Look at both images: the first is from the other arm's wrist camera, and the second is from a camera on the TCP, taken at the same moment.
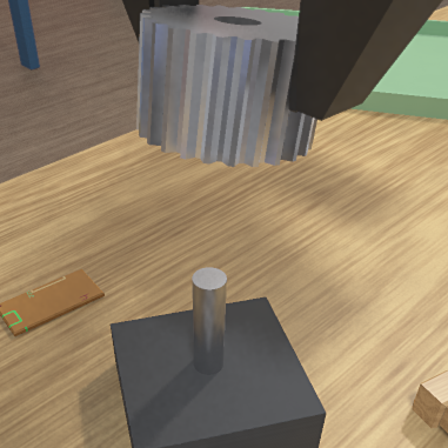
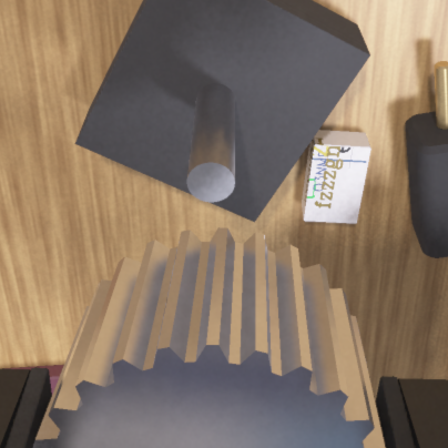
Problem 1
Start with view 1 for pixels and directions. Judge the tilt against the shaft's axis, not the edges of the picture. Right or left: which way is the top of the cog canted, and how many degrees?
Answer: Right, 5 degrees
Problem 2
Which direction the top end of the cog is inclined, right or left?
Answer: It is inclined to the right.
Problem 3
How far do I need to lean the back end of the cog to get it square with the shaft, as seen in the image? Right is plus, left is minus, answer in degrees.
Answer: -5°
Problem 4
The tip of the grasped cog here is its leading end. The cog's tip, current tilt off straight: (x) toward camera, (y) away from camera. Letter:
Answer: x
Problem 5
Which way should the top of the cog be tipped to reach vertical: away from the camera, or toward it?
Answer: toward
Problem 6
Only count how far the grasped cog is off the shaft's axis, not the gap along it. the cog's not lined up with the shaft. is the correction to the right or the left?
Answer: to the left
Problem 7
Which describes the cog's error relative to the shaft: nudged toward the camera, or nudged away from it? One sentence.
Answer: It's nudged toward the camera.
